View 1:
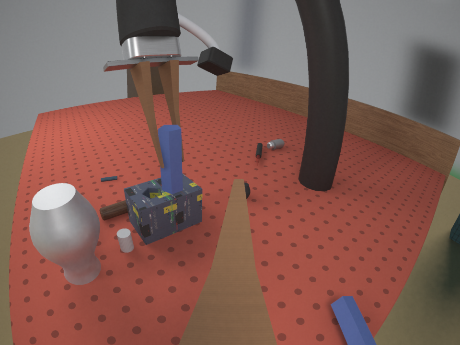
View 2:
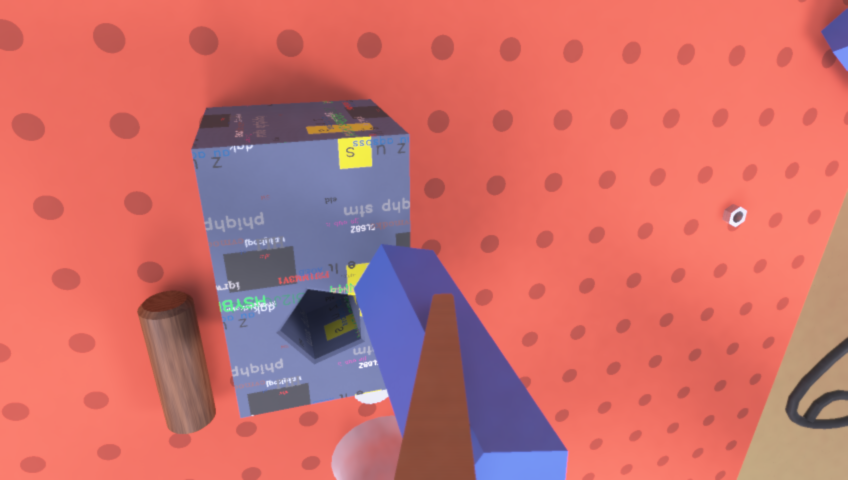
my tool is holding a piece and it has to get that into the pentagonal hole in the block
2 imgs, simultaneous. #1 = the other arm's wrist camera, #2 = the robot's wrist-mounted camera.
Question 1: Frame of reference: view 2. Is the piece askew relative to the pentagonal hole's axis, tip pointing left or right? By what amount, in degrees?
right, 1°
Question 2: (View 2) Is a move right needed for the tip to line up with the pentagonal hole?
no
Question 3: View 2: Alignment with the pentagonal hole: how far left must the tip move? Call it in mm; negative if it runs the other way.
+26
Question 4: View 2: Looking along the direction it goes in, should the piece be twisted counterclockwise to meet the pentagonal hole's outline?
No.
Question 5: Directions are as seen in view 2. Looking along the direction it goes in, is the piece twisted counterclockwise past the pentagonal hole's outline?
Yes.
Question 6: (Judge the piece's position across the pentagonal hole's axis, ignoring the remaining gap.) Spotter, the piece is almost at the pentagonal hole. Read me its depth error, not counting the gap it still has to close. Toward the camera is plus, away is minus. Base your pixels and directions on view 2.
+13 mm
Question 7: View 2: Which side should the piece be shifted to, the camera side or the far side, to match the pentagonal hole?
The far side, 13 mm.
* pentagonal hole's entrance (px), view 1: [152, 192]
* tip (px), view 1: [172, 188]
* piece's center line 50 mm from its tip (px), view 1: [170, 151]
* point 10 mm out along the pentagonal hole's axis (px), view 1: [152, 185]
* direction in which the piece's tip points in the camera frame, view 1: [-0.06, 0.89, 0.46]
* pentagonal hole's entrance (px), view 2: [325, 324]
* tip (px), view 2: [398, 280]
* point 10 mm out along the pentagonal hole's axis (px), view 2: [329, 342]
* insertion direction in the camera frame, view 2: [-0.29, -0.40, 0.87]
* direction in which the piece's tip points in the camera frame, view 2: [-0.28, -0.41, 0.87]
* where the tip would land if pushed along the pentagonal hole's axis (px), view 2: [390, 264]
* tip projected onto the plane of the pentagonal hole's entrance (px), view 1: [173, 195]
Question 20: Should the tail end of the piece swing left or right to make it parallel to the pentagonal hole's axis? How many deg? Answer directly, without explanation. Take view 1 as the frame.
right, 1°
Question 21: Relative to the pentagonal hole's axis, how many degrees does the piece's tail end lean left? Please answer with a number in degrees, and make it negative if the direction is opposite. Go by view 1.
+1
